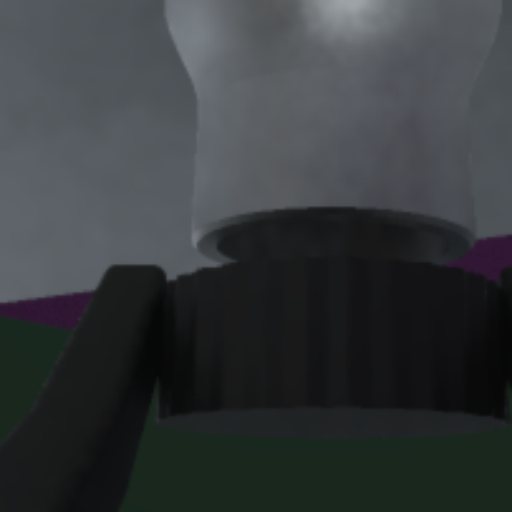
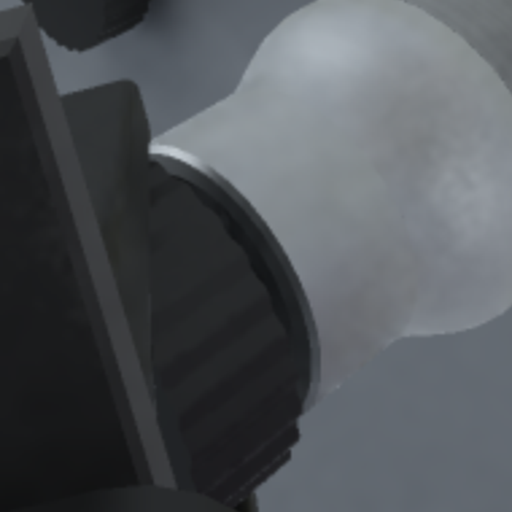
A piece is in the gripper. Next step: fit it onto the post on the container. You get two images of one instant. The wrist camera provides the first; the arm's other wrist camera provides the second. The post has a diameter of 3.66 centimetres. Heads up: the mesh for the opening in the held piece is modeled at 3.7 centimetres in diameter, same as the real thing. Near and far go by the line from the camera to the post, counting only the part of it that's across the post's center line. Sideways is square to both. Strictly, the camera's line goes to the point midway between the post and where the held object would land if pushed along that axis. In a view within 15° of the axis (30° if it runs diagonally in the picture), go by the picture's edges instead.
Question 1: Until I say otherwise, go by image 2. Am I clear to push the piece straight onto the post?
Yes. It's lined up and straight, so guide it straight on.
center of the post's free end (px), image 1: x=333, y=249
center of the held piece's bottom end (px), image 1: x=332, y=293
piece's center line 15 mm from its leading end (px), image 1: x=332, y=422
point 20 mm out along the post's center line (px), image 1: x=333, y=417
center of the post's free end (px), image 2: x=203, y=286
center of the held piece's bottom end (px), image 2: x=169, y=308
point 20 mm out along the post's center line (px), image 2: x=72, y=375
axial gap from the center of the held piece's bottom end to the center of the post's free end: 5 mm
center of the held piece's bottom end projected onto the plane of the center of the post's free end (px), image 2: x=203, y=286
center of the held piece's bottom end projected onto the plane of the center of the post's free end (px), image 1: x=332, y=249
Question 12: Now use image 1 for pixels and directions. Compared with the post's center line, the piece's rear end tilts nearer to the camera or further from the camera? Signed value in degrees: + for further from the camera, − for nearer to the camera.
0
